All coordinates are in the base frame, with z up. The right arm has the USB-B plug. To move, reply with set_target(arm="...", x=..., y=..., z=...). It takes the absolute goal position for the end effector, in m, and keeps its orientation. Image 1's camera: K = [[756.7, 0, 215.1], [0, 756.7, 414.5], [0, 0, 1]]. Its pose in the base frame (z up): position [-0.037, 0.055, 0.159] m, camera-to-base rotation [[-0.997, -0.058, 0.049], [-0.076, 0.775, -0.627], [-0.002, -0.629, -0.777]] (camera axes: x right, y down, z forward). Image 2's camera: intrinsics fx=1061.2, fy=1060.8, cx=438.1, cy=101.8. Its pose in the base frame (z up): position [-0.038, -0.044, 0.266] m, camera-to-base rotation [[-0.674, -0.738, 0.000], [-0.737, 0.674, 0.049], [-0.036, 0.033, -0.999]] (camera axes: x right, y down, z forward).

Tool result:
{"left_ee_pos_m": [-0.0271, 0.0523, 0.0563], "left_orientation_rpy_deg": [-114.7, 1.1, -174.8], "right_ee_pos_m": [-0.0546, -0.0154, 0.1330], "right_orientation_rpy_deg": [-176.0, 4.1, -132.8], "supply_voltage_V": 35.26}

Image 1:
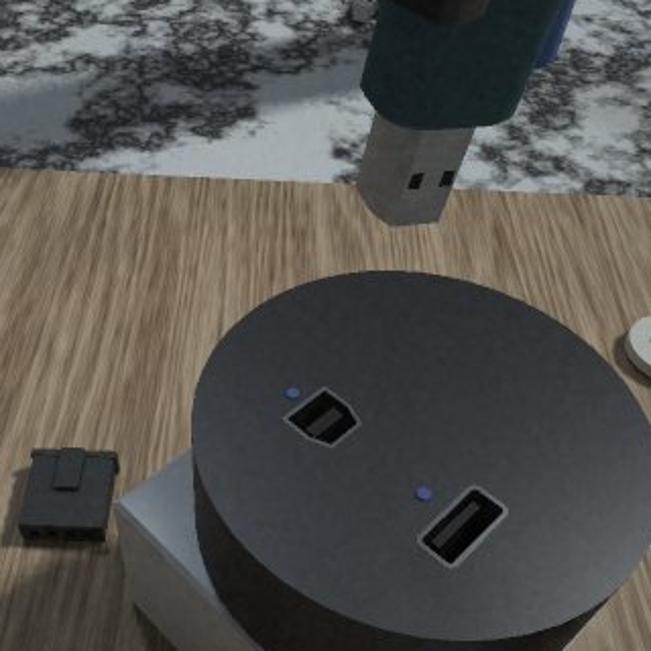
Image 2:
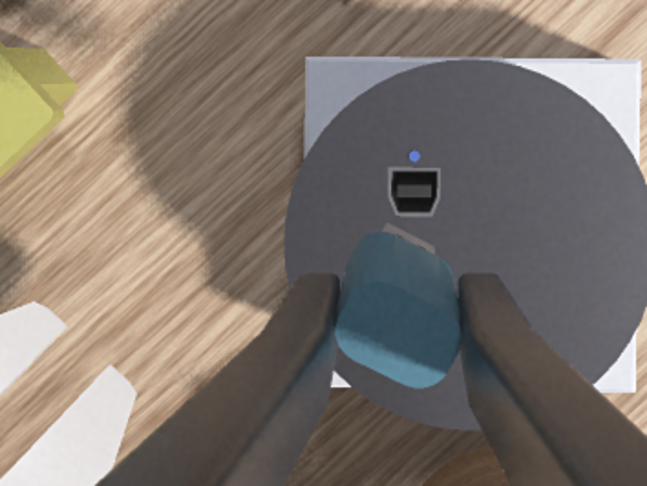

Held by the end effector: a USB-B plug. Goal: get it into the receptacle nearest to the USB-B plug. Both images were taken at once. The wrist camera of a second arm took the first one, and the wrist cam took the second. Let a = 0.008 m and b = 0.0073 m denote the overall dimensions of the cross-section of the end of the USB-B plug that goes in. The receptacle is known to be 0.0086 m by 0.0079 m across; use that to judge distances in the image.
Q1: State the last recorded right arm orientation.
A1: [-176.0, 4.1, -132.8]

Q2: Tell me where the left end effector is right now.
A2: [-0.0271, 0.0523, 0.0563]

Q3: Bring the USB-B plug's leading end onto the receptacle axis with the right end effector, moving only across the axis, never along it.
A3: set_target(arm="right", x=-0.0511, y=-0.0184, z=0.1330)

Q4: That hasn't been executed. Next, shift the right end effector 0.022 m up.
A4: set_target(arm="right", x=-0.0546, y=-0.0154, z=0.1550)
